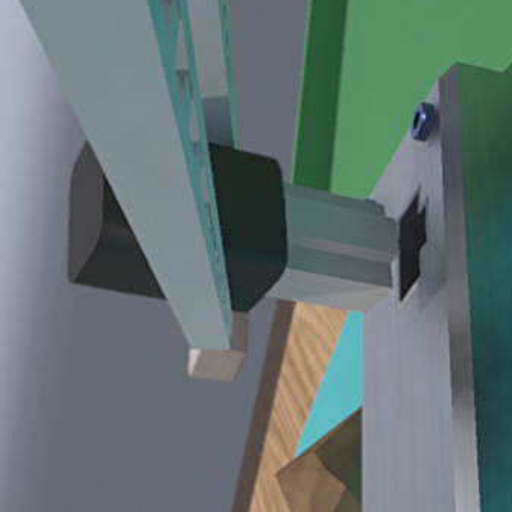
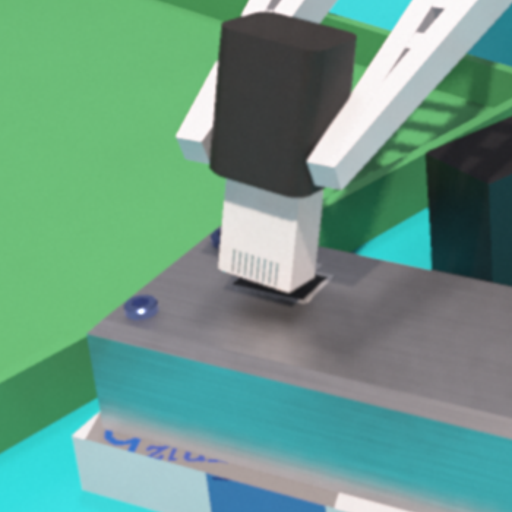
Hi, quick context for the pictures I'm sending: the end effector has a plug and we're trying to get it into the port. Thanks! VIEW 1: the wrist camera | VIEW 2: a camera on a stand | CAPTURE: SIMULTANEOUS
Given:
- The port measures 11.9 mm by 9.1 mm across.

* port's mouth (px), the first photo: x=409, y=247
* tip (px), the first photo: x=376, y=259
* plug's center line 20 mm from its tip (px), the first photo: x=223, y=228
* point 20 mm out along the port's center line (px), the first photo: x=246, y=217
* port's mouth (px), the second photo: x=280, y=280
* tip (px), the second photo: x=266, y=274
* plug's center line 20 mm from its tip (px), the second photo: x=279, y=141
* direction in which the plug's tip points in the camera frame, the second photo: [-0.15, 0.93, 0.33]
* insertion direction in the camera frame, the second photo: [0.01, 0.89, 0.45]
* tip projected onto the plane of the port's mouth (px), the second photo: x=268, y=292
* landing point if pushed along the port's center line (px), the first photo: x=399, y=263
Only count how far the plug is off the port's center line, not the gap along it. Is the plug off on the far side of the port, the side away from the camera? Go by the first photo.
Yes
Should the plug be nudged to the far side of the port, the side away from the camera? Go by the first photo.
No
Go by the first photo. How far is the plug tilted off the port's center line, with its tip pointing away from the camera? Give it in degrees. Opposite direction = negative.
12
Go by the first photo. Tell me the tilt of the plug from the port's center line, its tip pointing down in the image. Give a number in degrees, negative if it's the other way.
1
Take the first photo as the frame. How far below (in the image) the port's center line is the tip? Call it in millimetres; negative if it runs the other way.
2.1
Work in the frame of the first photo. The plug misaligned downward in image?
Yes
